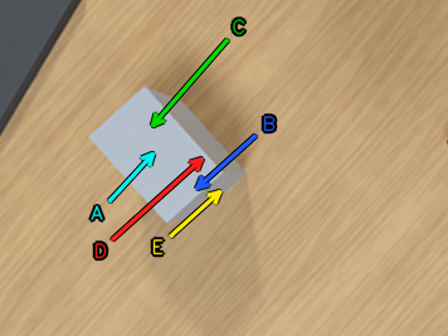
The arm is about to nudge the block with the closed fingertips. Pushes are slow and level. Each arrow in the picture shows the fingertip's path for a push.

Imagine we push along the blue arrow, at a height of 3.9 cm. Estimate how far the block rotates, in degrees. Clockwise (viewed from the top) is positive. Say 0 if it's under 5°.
36
